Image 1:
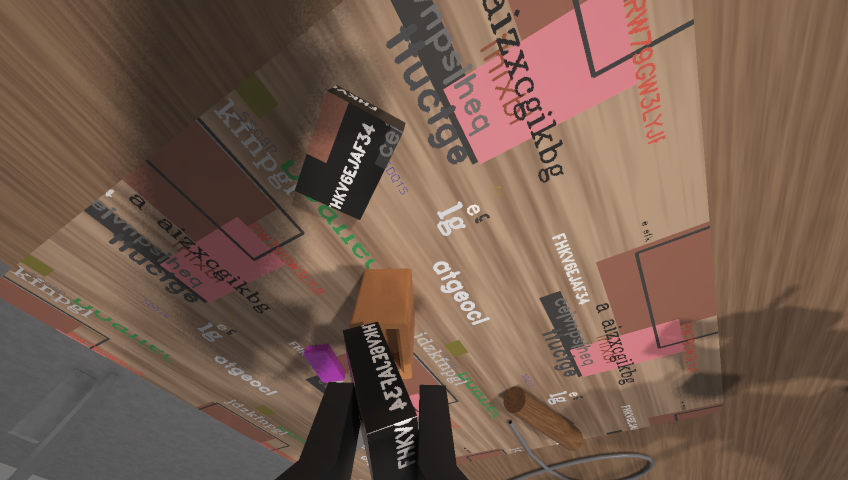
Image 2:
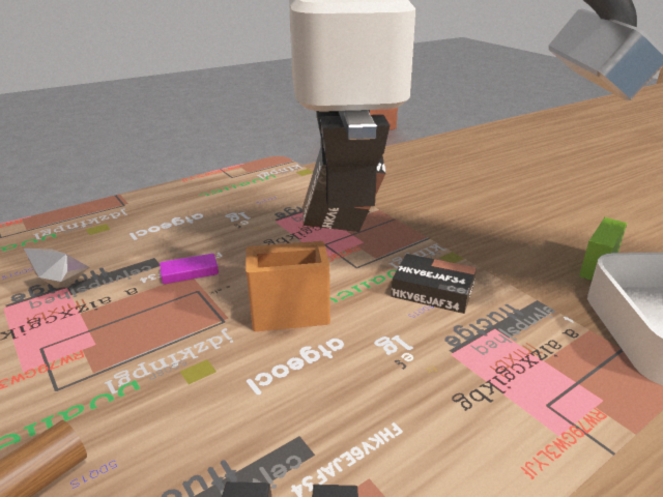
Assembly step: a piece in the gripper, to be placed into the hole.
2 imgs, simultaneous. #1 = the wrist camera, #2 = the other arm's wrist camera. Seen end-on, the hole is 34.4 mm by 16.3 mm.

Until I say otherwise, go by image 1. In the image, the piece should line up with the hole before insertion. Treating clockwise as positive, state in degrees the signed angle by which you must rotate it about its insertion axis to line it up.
-2°
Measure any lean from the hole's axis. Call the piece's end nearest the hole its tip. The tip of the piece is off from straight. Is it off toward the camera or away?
away
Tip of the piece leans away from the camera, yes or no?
Yes
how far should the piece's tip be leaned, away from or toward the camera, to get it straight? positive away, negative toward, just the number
-17°
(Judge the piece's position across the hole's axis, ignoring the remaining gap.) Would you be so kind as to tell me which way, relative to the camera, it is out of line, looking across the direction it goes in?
Toward the camera
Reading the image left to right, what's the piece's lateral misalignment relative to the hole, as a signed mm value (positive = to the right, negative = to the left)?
-8.2 mm
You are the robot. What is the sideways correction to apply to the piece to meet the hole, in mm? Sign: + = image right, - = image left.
+8.2 mm
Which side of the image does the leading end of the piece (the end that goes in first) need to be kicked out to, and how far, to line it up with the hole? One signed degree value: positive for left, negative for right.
-19°
